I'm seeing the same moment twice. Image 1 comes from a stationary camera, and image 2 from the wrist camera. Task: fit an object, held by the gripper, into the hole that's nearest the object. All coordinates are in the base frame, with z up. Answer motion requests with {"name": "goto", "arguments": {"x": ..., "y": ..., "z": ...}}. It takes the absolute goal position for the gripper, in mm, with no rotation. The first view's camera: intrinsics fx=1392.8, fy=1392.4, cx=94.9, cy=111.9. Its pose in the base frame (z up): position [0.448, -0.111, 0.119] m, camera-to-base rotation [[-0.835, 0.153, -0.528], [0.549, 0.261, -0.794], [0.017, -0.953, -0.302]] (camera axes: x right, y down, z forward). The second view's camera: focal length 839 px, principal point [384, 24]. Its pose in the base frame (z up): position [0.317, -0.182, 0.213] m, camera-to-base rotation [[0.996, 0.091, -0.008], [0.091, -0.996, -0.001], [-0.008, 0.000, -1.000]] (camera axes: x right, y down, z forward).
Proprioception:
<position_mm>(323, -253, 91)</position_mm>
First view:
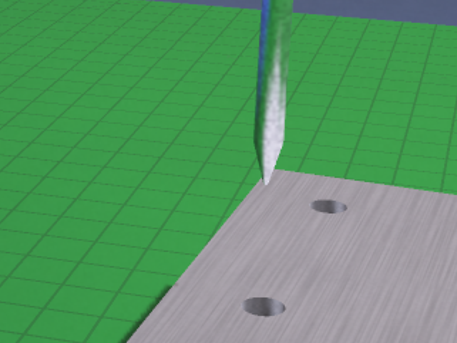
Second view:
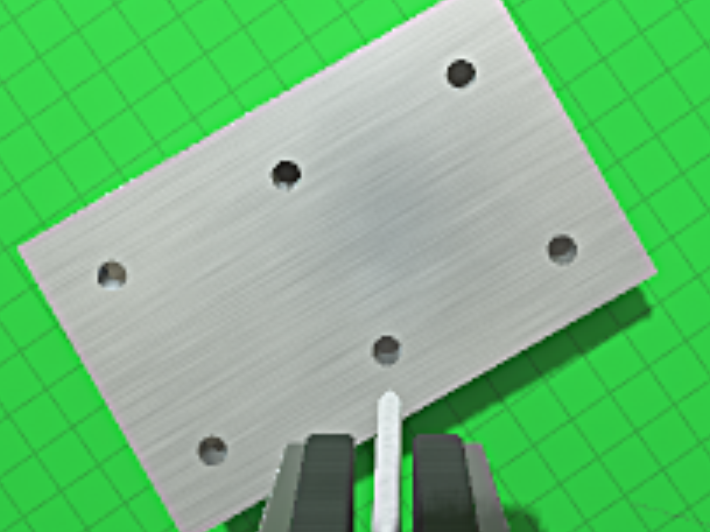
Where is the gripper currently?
(323, -253, 91)
